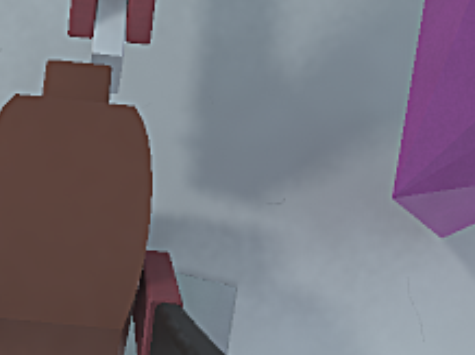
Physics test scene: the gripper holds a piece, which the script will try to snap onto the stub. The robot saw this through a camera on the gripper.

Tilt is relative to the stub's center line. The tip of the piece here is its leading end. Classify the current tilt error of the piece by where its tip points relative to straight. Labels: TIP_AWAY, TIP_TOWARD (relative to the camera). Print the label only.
TIP_AWAY

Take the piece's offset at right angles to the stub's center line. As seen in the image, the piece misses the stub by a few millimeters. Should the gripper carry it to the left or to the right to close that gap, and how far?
To the right, 6 mm

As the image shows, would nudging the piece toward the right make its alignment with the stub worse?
No

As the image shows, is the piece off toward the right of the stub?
No
